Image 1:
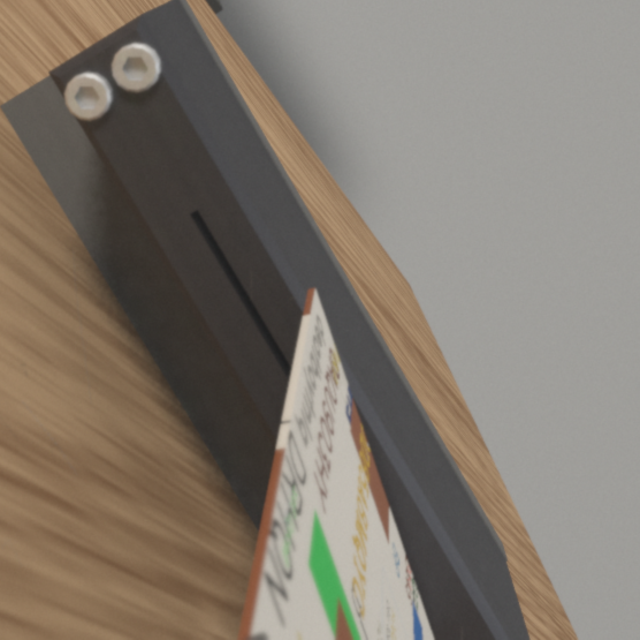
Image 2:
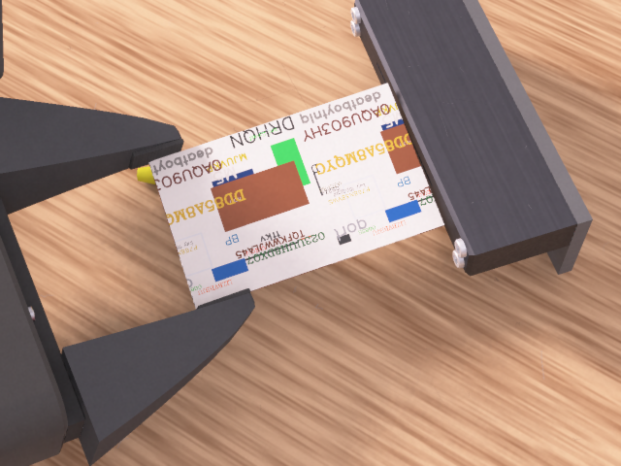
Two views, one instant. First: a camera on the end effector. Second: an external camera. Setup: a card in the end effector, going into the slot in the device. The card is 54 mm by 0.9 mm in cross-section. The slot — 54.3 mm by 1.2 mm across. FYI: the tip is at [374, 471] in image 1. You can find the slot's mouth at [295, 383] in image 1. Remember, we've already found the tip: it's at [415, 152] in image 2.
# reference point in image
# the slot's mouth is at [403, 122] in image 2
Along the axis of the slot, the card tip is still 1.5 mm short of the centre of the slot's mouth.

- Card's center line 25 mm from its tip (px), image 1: [370, 594]
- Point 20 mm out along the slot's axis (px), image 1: [292, 458]
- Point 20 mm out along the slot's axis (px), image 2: [349, 138]
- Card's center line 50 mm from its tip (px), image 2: [275, 200]
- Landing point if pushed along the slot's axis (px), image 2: [419, 151]
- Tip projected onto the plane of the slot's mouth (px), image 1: [373, 465]

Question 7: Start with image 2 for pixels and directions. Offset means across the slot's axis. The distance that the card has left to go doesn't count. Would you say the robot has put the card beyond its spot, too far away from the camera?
No

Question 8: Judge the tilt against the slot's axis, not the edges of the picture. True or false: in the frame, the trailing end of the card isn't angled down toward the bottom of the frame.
False

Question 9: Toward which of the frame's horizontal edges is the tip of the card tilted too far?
Toward the top edge

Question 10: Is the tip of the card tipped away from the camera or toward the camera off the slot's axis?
Toward

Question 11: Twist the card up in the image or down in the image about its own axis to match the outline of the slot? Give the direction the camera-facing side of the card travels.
Up

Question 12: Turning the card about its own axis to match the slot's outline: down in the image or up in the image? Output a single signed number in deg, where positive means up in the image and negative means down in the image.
+11

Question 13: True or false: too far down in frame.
True

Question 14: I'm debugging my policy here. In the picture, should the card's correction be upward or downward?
Upward

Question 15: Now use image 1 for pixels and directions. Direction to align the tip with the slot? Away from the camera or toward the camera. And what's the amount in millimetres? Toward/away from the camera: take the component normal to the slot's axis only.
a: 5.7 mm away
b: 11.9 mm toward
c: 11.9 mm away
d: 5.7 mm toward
b

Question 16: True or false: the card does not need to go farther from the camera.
True
